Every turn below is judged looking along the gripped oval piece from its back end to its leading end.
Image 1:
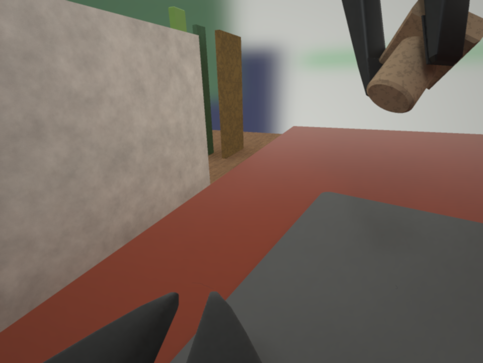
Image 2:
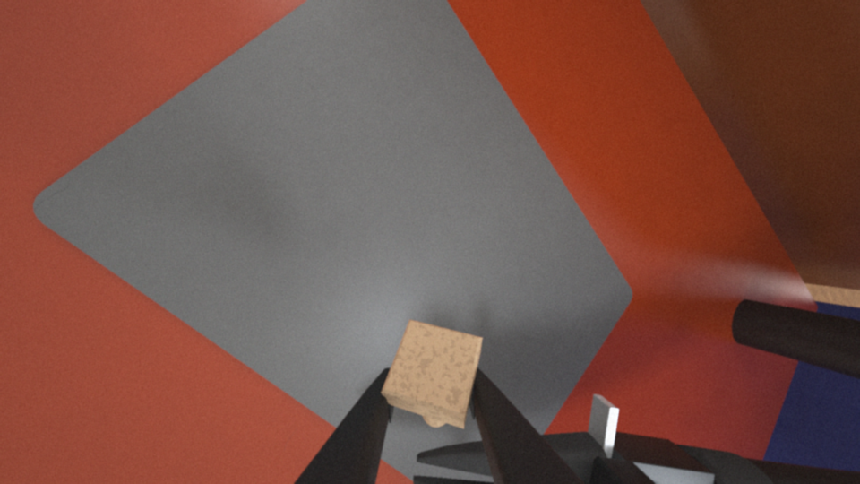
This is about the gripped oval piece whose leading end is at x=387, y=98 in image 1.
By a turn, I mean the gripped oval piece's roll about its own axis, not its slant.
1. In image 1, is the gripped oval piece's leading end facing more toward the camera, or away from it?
Toward
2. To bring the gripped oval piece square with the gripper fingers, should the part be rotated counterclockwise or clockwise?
Counterclockwise
